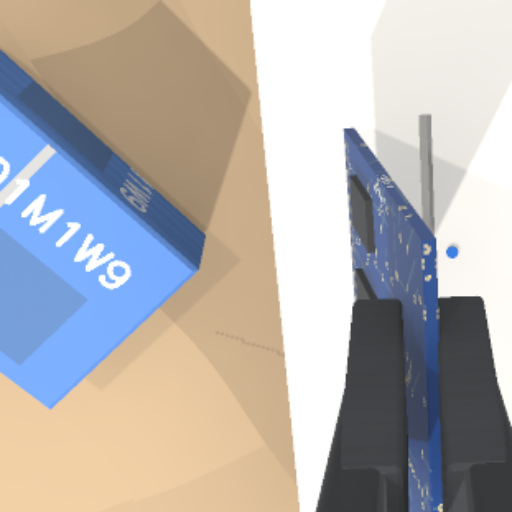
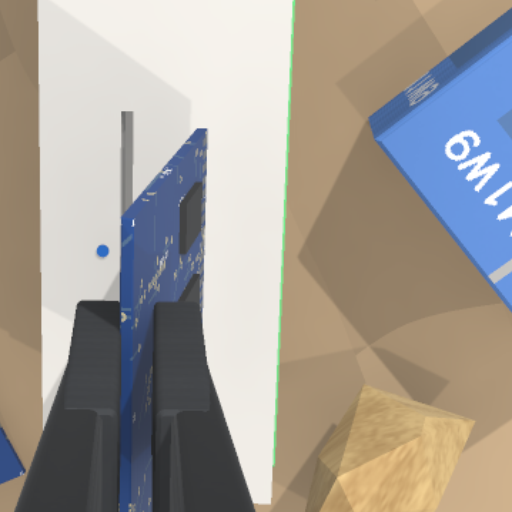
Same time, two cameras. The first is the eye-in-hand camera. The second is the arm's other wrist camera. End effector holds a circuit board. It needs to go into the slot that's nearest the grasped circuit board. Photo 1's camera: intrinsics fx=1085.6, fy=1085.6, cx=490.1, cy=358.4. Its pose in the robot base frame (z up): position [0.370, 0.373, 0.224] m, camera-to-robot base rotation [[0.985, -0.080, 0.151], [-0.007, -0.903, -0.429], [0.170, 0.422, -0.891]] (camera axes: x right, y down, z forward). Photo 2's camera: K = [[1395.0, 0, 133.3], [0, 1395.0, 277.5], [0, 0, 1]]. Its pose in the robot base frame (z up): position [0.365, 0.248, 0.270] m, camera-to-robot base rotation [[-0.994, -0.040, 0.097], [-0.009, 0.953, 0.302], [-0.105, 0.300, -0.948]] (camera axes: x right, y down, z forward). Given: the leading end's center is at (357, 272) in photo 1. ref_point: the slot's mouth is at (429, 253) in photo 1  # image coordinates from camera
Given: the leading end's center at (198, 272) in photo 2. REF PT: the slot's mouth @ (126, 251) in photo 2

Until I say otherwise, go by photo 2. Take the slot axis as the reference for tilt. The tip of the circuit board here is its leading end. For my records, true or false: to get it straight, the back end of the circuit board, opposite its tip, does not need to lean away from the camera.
True

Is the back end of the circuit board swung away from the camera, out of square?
Yes

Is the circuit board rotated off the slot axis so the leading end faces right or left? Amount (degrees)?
Right, 5.9°

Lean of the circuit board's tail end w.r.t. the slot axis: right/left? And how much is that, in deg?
Left, 5.9°
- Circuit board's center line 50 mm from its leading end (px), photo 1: (429, 417)
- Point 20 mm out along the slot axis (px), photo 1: (445, 298)
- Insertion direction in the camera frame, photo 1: [-0.17, -0.42, 0.89]
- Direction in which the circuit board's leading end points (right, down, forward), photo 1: [-0.27, -0.41, 0.87]
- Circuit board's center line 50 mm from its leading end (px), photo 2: (130, 391)
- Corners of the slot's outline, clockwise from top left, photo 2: (121, 111), (133, 111), (130, 383), (119, 382)
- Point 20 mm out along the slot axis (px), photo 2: (111, 289)
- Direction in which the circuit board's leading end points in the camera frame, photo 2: [0.21, -0.30, 0.93]
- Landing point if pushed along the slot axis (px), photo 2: (201, 257)
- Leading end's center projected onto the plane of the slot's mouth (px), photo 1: (354, 255)

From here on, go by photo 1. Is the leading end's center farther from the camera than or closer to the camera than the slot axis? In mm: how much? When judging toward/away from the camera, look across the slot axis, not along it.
Closer, 3.0 mm

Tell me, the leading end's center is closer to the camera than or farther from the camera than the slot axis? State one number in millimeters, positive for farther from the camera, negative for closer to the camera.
-3.0
